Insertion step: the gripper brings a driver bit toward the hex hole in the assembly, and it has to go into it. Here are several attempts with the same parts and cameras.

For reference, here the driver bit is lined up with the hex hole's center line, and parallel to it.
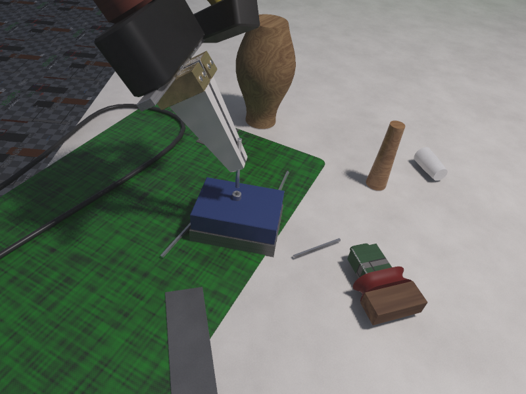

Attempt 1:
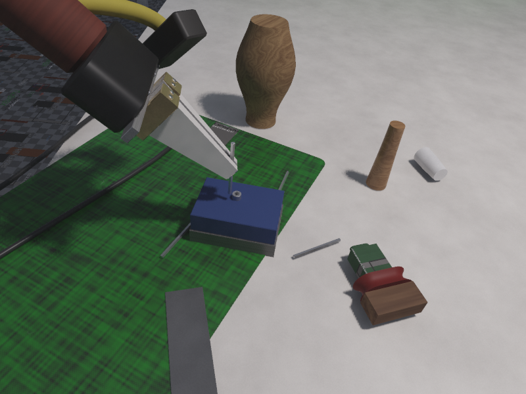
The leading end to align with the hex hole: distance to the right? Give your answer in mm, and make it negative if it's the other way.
6.9

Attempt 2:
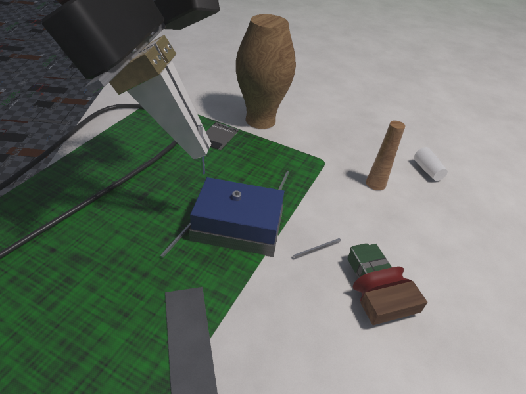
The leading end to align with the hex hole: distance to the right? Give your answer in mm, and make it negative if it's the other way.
32.3

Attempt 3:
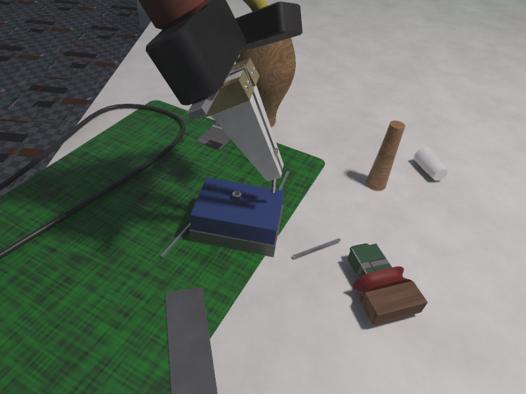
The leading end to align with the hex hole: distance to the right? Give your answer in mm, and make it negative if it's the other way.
-34.6

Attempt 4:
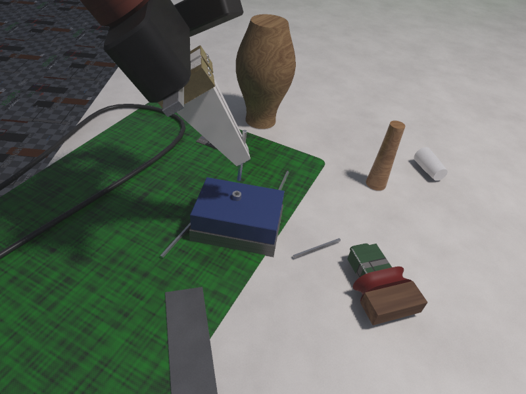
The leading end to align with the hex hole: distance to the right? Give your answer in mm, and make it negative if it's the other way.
-1.3

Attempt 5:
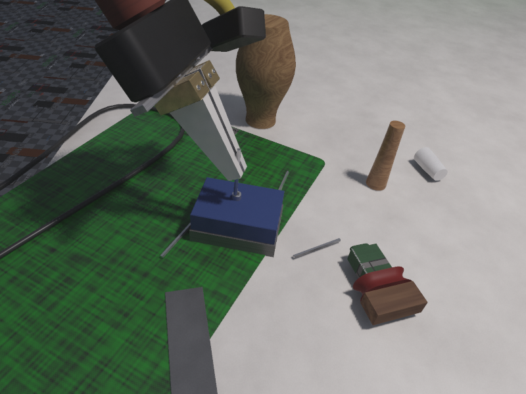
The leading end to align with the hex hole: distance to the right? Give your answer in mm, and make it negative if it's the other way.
1.5

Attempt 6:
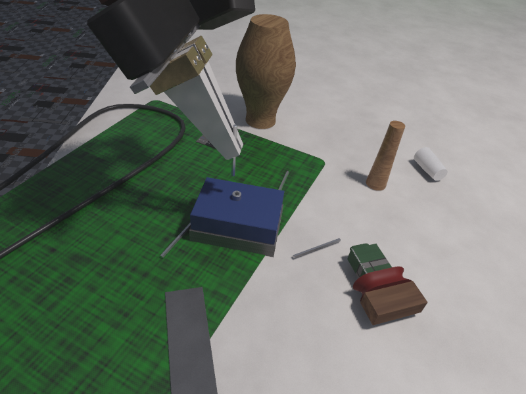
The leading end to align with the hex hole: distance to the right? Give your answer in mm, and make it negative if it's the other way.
4.4

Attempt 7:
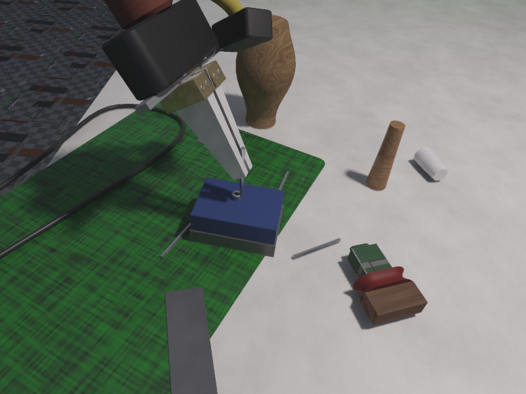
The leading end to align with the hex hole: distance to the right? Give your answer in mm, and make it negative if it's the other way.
-4.6
